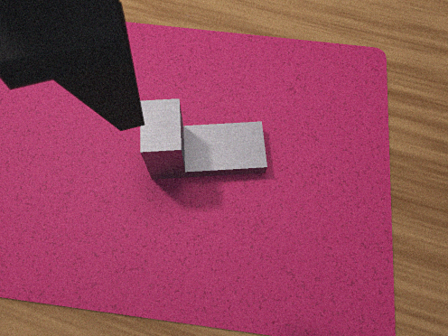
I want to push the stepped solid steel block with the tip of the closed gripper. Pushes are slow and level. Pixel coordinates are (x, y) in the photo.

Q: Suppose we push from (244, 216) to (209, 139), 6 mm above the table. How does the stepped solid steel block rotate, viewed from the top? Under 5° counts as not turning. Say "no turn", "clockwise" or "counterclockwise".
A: counterclockwise
